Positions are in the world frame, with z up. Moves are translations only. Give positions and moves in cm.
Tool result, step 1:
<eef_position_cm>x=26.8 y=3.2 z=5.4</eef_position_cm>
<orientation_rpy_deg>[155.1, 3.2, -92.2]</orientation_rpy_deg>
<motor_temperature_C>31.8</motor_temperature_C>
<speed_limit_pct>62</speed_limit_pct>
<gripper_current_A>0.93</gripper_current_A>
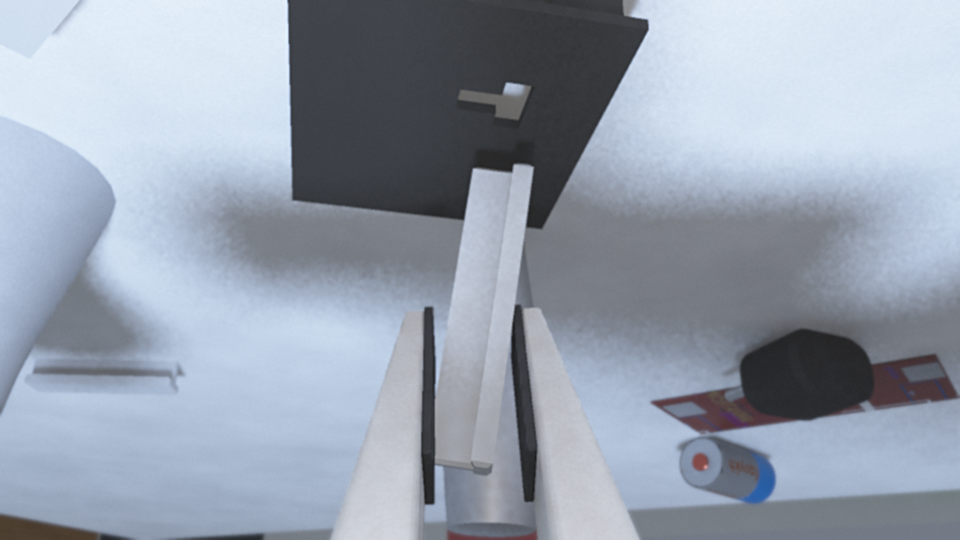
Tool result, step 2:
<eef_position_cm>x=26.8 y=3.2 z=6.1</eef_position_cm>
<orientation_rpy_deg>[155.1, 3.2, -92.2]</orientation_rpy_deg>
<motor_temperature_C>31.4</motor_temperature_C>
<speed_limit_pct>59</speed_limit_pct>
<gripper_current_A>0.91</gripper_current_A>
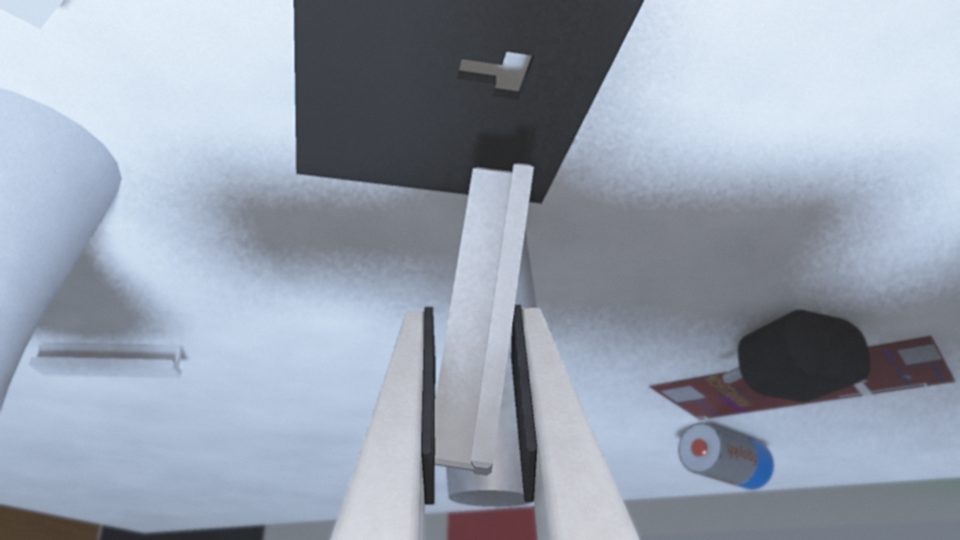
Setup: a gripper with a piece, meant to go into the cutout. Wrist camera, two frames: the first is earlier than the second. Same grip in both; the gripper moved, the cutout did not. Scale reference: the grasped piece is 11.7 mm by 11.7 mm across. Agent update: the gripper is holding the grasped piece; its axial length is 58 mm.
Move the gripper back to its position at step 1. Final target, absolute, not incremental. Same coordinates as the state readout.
x=26.8 y=3.2 z=5.4

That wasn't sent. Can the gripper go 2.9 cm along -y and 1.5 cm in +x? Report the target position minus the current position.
x=1.5 y=-2.9 z=0.0
